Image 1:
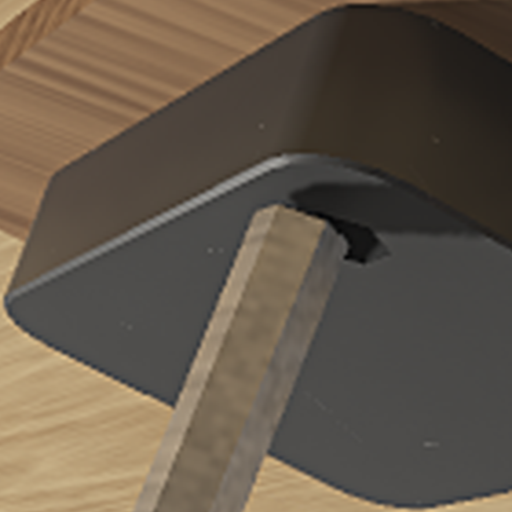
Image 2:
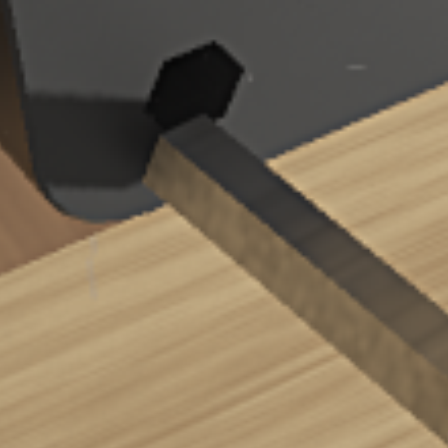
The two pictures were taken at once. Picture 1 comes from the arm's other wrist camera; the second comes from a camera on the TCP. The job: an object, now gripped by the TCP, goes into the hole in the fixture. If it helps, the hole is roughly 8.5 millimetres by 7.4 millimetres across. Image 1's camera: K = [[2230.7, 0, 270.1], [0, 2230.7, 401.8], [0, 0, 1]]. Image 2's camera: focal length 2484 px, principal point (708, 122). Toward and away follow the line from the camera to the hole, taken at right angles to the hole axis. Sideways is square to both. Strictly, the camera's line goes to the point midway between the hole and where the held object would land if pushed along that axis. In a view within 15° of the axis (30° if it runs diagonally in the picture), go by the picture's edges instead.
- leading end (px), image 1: (304, 223)
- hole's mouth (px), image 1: (340, 238)
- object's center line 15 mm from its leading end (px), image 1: (234, 396)
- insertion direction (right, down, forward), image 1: [0.30, -0.90, 0.33]
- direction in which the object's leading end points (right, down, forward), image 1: [0.36, -0.90, 0.24]
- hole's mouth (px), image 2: (194, 89)
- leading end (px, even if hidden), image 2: (183, 156)
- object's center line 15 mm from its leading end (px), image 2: (305, 259)
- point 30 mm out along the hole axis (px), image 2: (414, 317)
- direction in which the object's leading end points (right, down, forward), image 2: [-0.70, -0.48, 0.53]
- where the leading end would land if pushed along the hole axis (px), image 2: (173, 146)
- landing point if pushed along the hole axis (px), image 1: (309, 207)
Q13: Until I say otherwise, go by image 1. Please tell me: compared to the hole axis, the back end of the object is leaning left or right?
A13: left
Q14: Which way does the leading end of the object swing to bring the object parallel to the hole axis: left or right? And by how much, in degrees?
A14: 3° left
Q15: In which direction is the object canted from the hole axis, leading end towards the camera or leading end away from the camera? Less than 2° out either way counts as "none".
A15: towards
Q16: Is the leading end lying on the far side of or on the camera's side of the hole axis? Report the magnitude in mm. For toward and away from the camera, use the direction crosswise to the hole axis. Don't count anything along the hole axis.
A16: 3.8 mm to the camera's side
